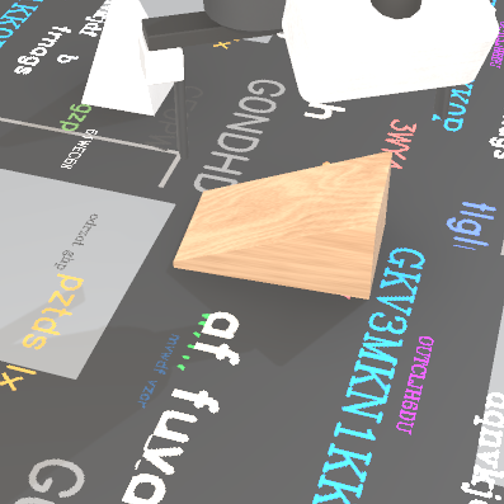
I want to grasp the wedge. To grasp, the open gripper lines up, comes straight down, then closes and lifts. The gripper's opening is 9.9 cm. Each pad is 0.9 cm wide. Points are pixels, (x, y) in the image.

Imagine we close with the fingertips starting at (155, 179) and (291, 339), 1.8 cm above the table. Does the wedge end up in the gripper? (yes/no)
no
